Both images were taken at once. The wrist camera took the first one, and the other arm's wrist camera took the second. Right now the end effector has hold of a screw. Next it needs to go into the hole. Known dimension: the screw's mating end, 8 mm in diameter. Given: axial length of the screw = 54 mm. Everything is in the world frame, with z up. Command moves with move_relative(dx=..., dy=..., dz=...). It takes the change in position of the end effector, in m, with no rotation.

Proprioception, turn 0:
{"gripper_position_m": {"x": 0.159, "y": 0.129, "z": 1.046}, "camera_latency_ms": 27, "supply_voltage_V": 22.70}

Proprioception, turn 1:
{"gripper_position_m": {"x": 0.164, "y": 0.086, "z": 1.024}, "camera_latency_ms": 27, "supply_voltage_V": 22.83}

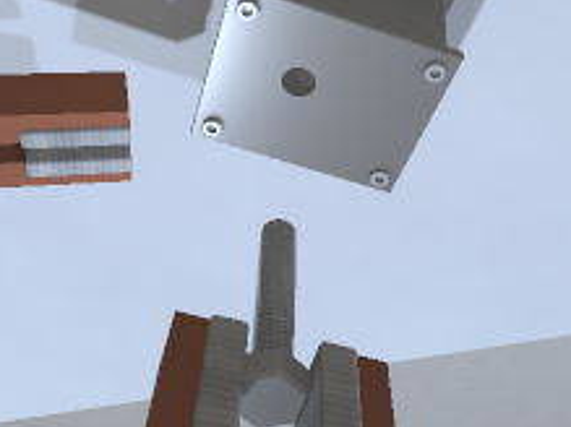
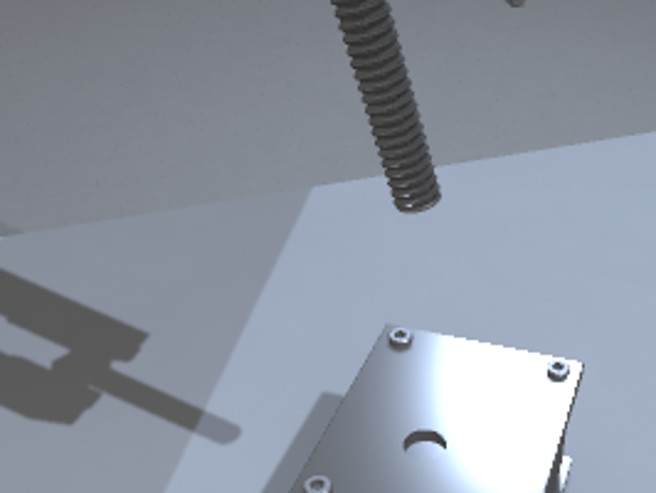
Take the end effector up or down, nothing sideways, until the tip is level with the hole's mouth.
move_relative(dx=0.000, dy=0.000, dz=-0.055)
